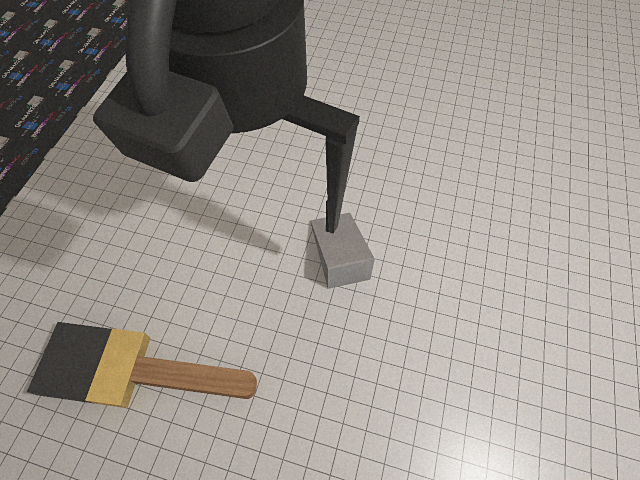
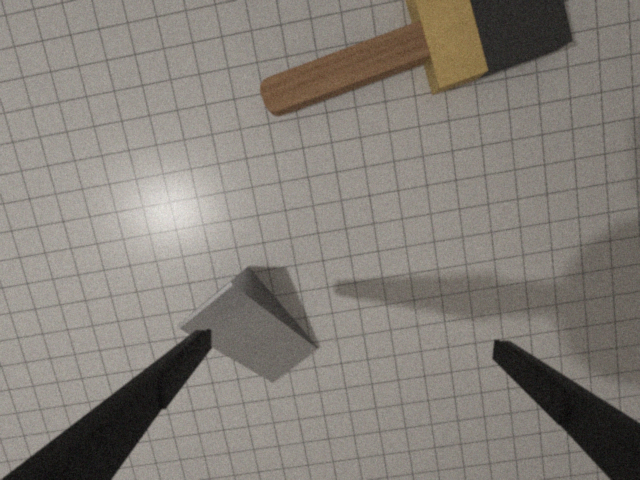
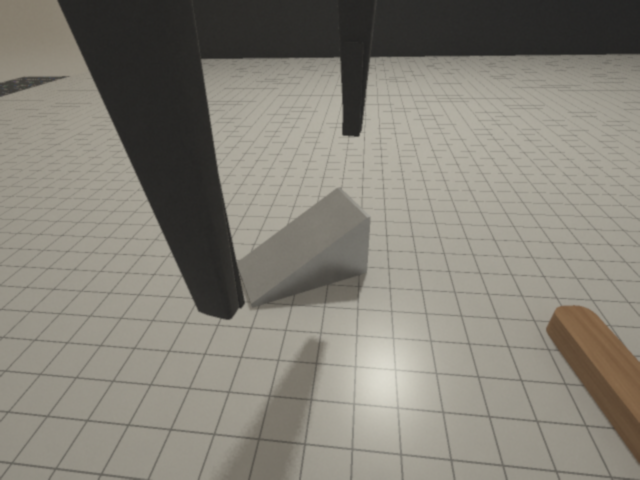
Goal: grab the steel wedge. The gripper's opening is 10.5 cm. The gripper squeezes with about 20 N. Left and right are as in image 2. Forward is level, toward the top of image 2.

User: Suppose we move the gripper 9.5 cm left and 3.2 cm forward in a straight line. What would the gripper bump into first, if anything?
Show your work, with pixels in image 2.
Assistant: Path of the gripper's tip: (350, 343) to (93, 257)
Height above the table: 8.0 cm to 8.0 cm
Nothing is in the way.
Answer: Nothing
